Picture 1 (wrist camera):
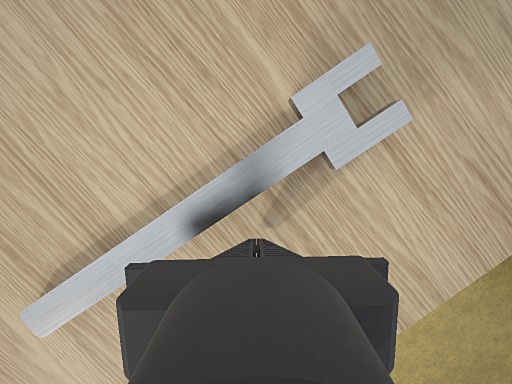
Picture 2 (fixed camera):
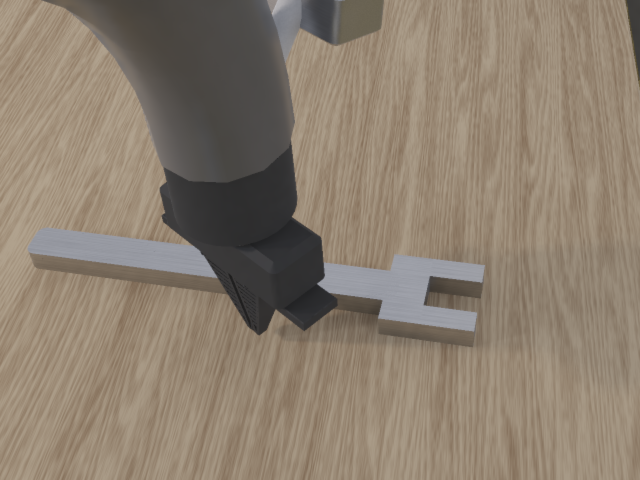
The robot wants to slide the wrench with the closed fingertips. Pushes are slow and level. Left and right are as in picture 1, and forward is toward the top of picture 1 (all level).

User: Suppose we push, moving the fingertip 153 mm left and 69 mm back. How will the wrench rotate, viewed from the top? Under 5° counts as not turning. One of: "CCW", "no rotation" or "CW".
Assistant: no rotation

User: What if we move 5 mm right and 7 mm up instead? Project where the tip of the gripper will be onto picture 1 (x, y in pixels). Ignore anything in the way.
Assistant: [263, 246]
